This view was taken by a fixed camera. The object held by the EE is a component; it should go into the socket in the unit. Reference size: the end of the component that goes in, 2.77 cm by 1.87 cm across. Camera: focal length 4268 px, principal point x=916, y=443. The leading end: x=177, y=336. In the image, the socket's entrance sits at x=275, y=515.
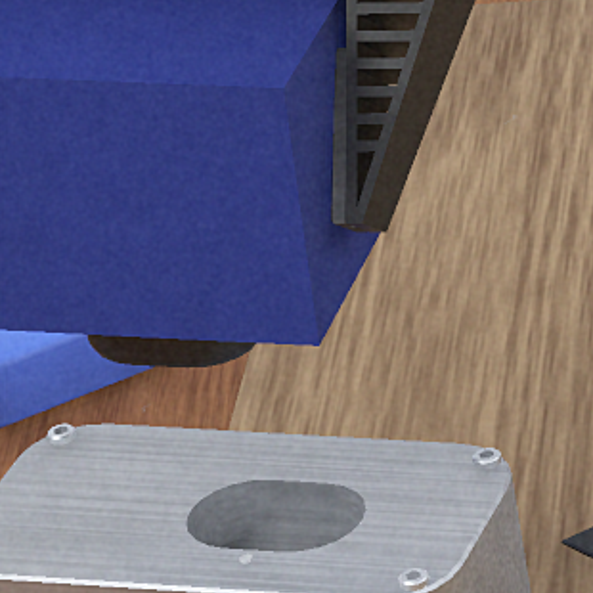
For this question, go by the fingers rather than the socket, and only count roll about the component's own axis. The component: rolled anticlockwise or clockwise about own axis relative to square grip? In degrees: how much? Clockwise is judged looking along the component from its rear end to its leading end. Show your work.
Across its leading end, its midline runs from x=97, y=332 to x=257, y=340
Square in the fingers, that would run from x=97, y=332 to x=257, y=340
So it's rolled about 0°
Final answer: 0°
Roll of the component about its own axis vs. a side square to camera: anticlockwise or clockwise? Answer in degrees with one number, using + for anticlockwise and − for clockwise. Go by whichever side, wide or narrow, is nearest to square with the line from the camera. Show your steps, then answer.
Across its leading end, its midline runs from x=97, y=332 to x=257, y=340
Square to the camera, that would run from x=92, y=349 to x=261, y=323
So it's rolled about 22° clockwise
Final answer: -22
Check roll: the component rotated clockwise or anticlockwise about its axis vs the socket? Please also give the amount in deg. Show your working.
Across its leading end, its midline runs from x=97, y=332 to x=257, y=340
Matched to the socket, that would run from x=99, y=329 to x=255, y=343
So it's rolled about 4° anticlockwise
Final answer: anticlockwise, 4°
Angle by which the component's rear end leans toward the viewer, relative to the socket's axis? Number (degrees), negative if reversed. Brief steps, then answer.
Leading end at x=177, y=336
50 mm back along its center line: x=131, y=47
If it were straight, that would be at x=117, y=46
The difference has a component of 3.5 px toward the viewer
At about 2.84 px/mm, that's 3.5 / 2.84 = 1.2 mm
Its rear end leans asin(1.2 / 50) = 1° that way, so its leading end points away from the viewer
Final answer: 1
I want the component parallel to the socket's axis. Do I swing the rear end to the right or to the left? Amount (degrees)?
left, 2°
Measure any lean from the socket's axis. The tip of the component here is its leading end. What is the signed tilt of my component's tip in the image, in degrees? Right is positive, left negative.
-2°
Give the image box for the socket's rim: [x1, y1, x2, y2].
[187, 479, 364, 551]
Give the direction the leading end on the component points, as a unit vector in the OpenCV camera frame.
[0.04, 0.84, 0.54]
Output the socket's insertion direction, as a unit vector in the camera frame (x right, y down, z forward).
[0.09, 0.85, 0.52]
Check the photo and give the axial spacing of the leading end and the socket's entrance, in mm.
33.9 mm
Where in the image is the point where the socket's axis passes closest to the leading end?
x=239, y=331
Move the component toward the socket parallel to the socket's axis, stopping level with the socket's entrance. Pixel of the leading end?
x=215, y=520
